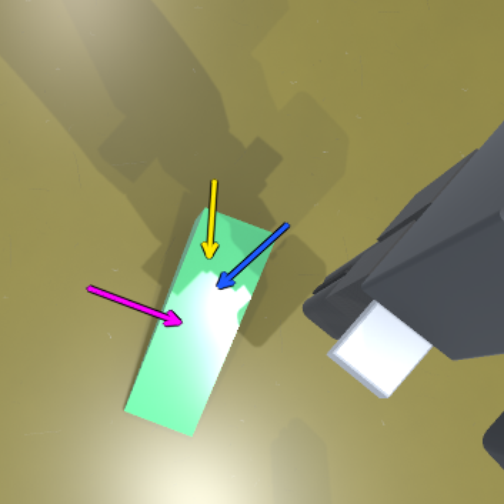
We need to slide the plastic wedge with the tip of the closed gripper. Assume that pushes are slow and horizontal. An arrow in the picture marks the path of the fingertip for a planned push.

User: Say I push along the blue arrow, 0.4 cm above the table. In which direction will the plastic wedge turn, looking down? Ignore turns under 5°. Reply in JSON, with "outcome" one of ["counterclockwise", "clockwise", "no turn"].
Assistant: {"outcome": "no turn"}
